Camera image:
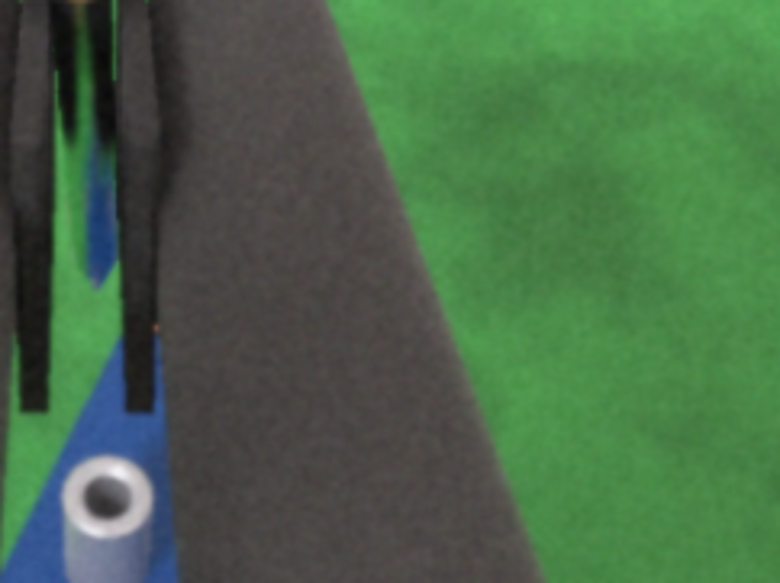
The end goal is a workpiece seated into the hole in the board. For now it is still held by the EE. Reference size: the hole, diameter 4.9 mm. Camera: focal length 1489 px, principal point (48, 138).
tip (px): (96, 287)
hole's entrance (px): (107, 493)
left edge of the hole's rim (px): (82, 493)
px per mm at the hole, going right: 10.2
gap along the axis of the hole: 36.0 mm
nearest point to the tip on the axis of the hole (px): (111, 275)
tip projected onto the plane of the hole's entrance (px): (96, 504)
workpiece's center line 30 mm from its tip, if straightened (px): (97, 14)
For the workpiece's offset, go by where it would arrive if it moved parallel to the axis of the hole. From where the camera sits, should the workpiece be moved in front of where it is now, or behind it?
behind
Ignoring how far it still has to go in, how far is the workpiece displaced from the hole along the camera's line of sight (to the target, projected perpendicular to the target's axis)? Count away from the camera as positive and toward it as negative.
-1.2 mm
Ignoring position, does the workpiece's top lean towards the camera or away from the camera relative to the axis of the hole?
towards
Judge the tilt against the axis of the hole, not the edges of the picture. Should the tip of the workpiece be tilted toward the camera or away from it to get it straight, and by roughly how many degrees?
Toward the camera, 8°
